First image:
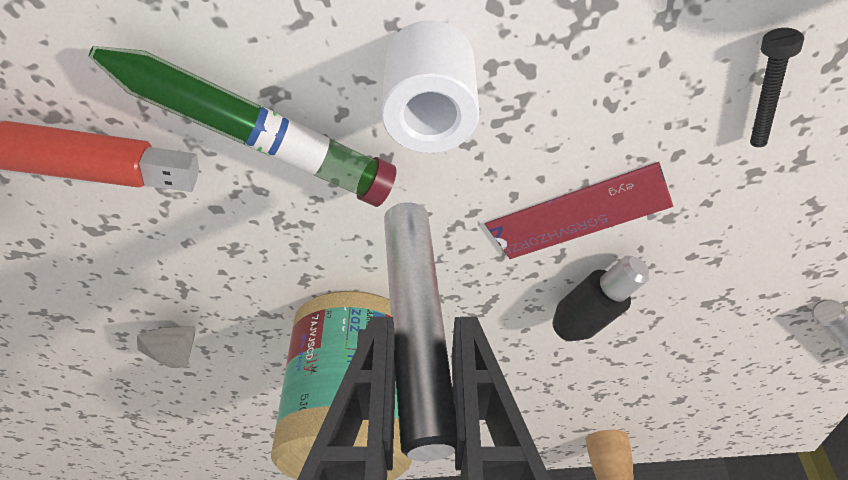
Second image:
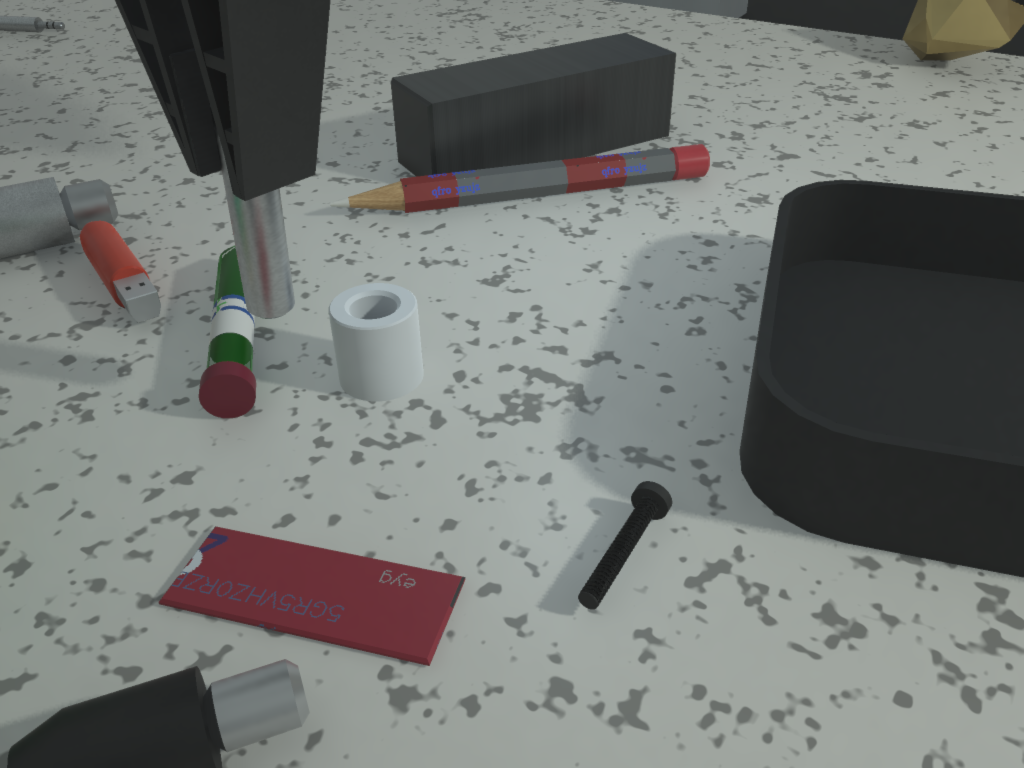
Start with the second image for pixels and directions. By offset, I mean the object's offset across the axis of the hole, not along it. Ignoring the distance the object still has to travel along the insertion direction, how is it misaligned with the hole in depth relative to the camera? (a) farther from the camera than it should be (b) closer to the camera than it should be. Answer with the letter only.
b
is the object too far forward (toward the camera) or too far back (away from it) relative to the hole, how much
too far forward, 6.8 mm
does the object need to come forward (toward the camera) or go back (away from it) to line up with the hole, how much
back, 6.8 mm
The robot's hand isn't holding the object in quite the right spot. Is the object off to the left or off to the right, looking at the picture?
It's off to the left.
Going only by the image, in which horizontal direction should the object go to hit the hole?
Rightward
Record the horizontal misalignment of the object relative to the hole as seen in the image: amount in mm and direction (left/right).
21.5 mm left
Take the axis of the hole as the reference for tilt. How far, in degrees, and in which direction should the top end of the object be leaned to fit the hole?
2° to the left
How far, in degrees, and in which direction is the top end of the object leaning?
2° to the right
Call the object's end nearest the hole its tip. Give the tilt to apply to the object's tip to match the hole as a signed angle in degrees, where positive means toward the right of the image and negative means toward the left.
+2°
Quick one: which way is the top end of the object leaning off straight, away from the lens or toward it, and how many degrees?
Toward the lens, 5°
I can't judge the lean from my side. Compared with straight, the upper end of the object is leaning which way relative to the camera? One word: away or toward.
toward
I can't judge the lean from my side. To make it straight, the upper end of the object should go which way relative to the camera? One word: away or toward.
away
